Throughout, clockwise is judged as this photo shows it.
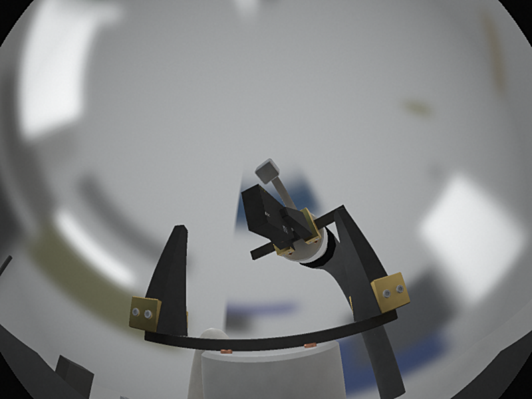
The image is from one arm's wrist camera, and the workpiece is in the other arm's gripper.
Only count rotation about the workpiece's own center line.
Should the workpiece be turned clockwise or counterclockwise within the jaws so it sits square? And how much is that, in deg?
4.9° counterclockwise
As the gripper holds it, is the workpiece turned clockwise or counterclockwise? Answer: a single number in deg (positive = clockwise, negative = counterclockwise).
+4.9
